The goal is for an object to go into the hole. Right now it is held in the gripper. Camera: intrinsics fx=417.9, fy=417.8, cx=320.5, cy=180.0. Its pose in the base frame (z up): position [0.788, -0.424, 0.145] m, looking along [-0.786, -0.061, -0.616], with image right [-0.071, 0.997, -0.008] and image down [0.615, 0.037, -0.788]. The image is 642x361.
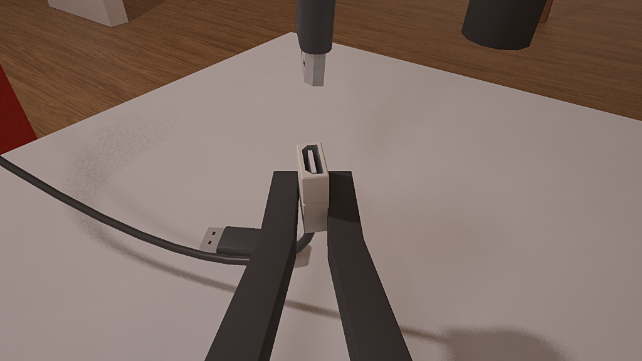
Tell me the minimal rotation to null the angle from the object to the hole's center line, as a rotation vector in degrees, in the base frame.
[4, -1, 0]
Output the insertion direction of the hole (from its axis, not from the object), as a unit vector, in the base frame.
[-0.04, 0.00, -1.00]
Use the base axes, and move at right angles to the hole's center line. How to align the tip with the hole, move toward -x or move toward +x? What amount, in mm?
-x, 2 mm
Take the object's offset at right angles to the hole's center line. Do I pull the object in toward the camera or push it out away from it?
Push it out away from the camera, 2 mm.
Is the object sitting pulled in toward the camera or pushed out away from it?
Pulled in toward the camera, 2 mm.
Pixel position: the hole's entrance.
(311, 159)
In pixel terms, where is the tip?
(311, 73)
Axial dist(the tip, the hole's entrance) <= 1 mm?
No
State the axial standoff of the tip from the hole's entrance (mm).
29 mm
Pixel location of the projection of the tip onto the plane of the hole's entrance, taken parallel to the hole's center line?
(313, 163)
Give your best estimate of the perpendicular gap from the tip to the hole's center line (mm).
2 mm
